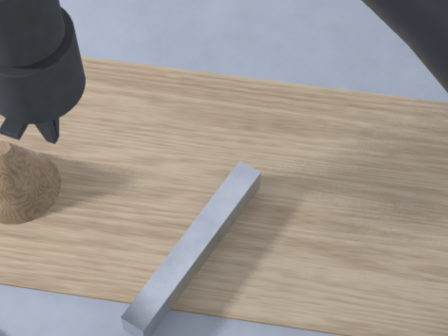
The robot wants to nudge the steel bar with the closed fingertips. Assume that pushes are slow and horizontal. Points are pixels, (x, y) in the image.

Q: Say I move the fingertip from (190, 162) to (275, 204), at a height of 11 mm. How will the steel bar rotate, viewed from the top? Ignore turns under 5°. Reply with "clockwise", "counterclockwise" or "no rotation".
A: clockwise
